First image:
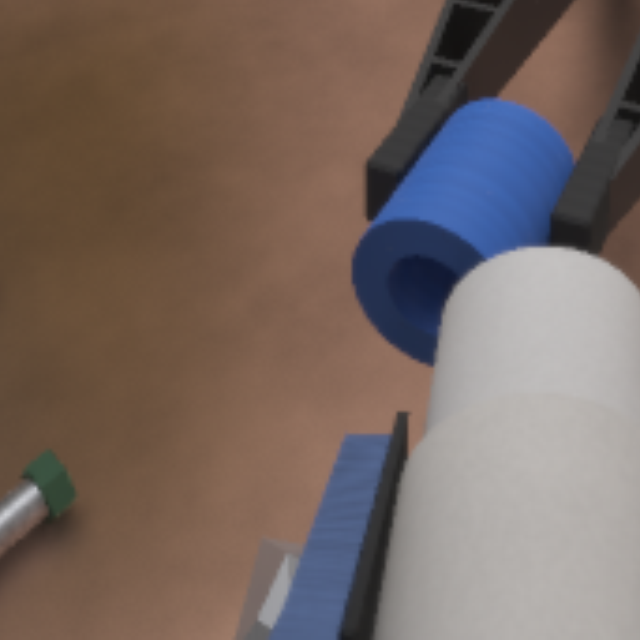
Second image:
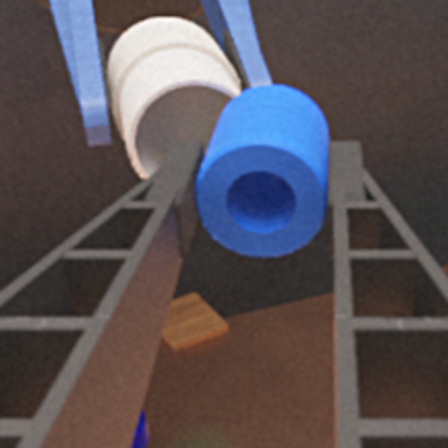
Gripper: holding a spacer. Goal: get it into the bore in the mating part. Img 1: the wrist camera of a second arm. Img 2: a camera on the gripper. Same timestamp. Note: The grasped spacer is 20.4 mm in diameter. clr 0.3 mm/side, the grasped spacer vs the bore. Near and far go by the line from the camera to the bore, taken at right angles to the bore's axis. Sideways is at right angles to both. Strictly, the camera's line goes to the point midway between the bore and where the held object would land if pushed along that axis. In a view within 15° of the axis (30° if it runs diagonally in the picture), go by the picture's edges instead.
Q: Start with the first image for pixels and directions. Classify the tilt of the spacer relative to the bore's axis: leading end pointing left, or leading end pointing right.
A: left
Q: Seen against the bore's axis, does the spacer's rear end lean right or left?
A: right
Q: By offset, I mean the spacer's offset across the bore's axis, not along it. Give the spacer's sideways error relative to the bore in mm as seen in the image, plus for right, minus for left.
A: -13.7 mm
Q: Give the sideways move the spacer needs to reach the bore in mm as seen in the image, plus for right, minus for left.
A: +13.7 mm
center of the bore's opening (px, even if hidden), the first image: [546, 330]
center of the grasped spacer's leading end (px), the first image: [429, 295]
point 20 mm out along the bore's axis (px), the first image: [551, 203]
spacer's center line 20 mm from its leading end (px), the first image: [496, 184]
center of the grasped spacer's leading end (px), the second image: [272, 138]
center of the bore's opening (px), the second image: [193, 139]
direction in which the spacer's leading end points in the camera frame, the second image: [0.00, -0.45, 0.89]
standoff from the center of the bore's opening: 4.1 mm
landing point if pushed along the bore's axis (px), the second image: [267, 130]
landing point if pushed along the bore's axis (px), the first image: [423, 325]
